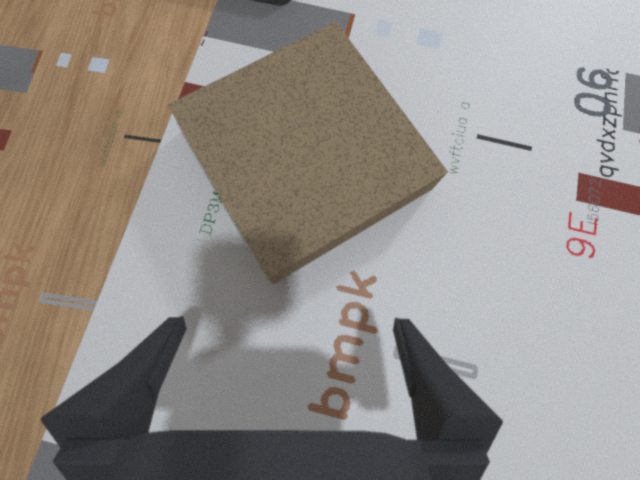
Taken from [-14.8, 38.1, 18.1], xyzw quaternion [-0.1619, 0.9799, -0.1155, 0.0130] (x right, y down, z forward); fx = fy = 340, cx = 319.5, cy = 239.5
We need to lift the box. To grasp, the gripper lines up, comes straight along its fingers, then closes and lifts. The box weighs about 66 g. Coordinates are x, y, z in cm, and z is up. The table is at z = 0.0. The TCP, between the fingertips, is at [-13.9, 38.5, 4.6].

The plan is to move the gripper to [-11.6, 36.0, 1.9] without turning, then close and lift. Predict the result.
It slips out as the fingers close.
